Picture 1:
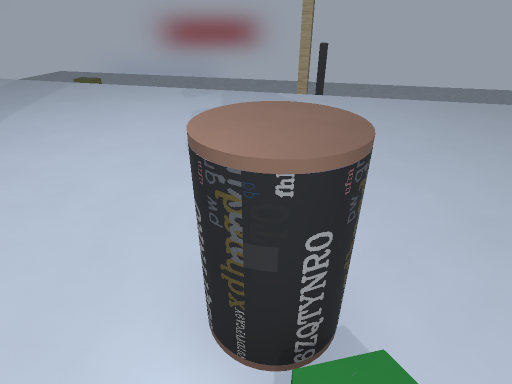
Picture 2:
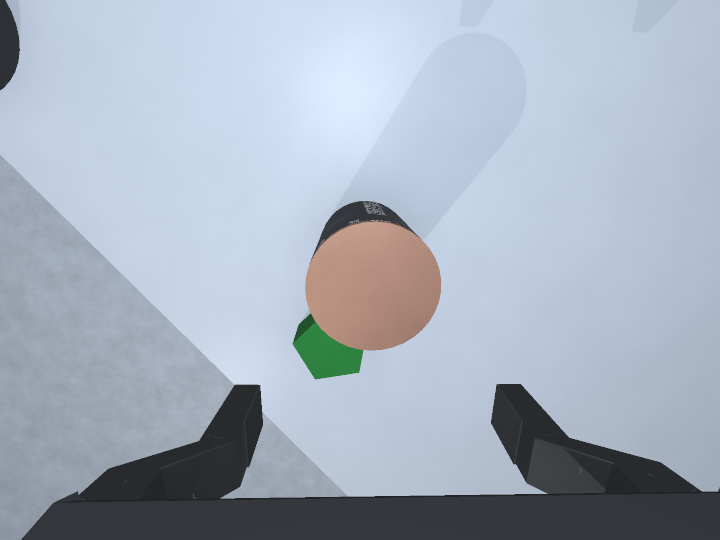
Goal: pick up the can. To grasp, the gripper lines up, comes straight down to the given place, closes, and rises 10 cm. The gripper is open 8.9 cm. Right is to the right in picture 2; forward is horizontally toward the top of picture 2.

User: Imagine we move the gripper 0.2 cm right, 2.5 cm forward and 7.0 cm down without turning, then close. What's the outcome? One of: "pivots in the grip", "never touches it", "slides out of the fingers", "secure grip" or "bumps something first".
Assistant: secure grip

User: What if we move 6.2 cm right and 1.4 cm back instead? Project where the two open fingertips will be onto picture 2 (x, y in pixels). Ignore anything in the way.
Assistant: (422, 430) and (641, 429)

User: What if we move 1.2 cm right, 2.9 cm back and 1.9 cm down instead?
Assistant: (302, 431) and (495, 429)

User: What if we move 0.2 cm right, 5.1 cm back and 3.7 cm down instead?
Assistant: (290, 440) and (460, 439)

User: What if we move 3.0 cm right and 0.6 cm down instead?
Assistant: (341, 392) and (559, 391)
